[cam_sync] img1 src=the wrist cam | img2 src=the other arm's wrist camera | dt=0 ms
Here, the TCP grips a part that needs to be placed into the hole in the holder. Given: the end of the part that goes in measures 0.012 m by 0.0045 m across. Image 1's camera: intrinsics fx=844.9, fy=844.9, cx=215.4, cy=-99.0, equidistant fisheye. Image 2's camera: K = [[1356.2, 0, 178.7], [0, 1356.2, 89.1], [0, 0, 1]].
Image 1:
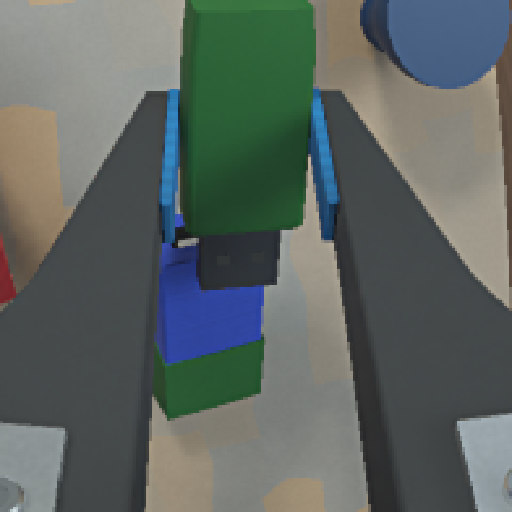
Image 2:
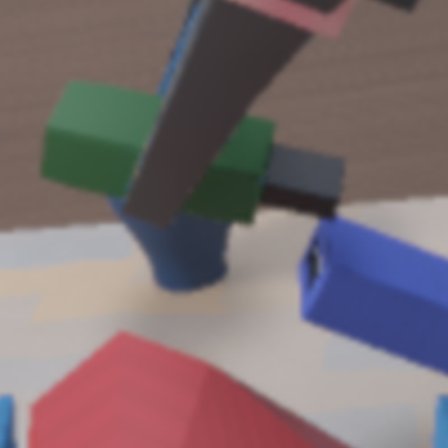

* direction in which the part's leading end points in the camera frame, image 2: [0.97, 0.21, -0.09]
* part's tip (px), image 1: (236, 280)
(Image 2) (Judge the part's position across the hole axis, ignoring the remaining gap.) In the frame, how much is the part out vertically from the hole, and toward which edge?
12 mm, toward the top edge
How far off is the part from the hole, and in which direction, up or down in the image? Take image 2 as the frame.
12 mm up
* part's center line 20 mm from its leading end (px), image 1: (241, 170)
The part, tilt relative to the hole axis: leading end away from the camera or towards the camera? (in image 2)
towards
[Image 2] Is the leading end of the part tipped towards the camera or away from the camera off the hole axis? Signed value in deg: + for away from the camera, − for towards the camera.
-10
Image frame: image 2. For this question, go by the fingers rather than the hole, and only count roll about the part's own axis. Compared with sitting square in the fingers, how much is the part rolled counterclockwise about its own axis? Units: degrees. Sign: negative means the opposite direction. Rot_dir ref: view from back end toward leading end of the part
10
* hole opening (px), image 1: (203, 231)
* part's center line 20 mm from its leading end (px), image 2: (215, 162)
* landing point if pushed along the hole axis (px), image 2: (346, 192)
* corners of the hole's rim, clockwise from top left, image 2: (317, 233), (320, 269), (308, 294), (305, 257)
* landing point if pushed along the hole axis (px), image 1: (236, 284)
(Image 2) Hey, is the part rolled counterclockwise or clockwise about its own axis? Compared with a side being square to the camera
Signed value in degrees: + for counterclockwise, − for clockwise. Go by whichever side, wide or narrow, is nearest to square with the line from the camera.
-33
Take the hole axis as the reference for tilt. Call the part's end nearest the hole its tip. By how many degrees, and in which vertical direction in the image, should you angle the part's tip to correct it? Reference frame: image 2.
9° down
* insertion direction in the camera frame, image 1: [0.00, 0.92, 0.39]
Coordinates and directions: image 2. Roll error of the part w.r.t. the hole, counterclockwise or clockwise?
clockwise
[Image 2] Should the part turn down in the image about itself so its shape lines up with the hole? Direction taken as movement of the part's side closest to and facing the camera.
no
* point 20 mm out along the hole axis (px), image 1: (203, 140)
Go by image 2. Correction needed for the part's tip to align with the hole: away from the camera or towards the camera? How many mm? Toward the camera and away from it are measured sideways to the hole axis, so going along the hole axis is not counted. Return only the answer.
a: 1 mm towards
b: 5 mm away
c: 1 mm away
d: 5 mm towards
b
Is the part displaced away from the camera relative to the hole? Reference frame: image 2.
No
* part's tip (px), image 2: (341, 189)
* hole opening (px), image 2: (312, 263)
